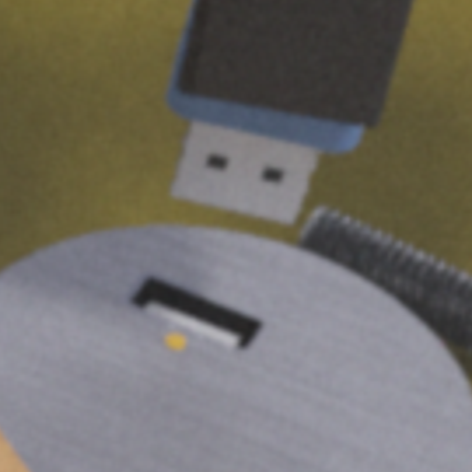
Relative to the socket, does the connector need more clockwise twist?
Yes.
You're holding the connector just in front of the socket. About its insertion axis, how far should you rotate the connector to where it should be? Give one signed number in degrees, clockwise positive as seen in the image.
+15°
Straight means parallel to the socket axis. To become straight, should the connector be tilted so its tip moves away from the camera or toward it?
It should be tilted so its tip moves toward the camera.
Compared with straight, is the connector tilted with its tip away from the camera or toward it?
It's tilted with its tip away from the camera.
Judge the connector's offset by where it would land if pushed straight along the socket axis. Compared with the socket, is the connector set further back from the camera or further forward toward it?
Further forward
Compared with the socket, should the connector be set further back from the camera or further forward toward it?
Further back
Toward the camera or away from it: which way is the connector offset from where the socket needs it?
Toward
